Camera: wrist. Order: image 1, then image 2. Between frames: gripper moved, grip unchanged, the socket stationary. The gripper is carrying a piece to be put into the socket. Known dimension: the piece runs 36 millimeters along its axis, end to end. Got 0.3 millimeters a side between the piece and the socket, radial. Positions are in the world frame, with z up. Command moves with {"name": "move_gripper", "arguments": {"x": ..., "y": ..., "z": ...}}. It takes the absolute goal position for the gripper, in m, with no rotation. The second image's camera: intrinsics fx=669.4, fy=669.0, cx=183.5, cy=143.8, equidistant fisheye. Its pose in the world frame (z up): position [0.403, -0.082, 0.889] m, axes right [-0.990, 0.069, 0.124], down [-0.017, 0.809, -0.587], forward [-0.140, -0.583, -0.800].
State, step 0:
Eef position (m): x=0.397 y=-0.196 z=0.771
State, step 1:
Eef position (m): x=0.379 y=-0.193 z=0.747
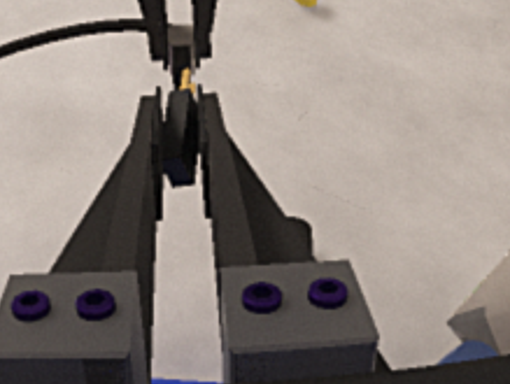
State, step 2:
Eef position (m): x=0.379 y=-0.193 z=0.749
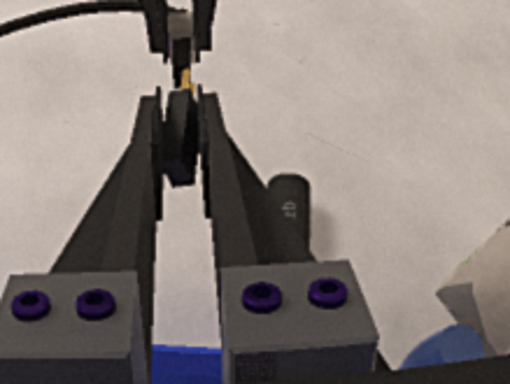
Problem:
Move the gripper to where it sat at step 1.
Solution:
{"name": "move_gripper", "arguments": {"x": 0.379, "y": -0.193, "z": 0.747}}
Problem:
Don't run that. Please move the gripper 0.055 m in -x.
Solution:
{"name": "move_gripper", "arguments": {"x": 0.324, "y": -0.193, "z": 0.749}}
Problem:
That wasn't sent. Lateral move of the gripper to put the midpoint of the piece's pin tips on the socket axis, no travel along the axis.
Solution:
{"name": "move_gripper", "arguments": {"x": 0.381, "y": -0.193, "z": 0.745}}
